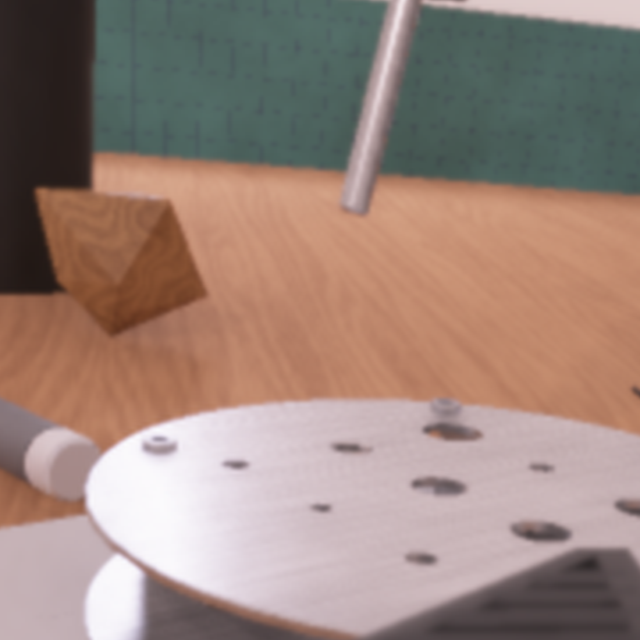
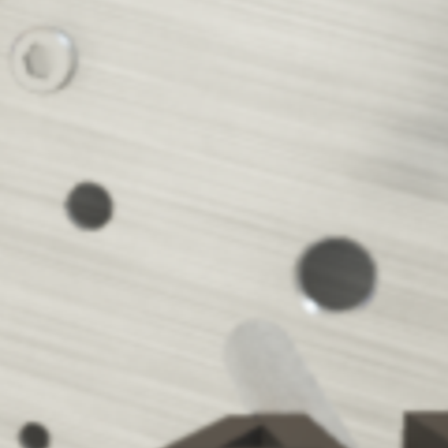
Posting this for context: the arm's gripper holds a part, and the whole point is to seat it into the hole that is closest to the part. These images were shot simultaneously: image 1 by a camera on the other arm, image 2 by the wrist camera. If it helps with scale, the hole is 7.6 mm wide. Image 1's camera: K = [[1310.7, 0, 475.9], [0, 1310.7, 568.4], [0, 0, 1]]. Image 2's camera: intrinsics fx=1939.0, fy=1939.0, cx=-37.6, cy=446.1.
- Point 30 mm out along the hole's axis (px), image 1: (361, 292)
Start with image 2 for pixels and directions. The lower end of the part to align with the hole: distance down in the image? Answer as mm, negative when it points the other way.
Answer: 3.2
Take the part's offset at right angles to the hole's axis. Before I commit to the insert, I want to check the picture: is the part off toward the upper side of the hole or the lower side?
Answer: It's off toward the upper side in the picture.
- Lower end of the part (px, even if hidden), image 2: (256, 351)
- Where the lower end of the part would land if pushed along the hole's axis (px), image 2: (335, 245)
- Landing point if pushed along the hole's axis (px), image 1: (338, 443)
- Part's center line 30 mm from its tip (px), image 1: (393, 49)
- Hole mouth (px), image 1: (351, 447)
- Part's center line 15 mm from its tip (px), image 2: (283, 402)
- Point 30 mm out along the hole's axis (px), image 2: (285, 349)
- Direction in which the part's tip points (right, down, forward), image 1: [-0.26, 0.96, 0.10]
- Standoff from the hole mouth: 43.8 mm
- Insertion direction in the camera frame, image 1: [-0.10, 0.93, 0.36]
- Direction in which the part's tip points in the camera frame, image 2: [0.02, -0.29, 0.96]
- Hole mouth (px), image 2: (335, 277)
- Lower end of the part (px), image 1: (352, 213)
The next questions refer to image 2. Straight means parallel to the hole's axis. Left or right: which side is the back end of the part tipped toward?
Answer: Right
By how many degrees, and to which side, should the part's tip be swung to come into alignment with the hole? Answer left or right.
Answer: 18 degrees, right
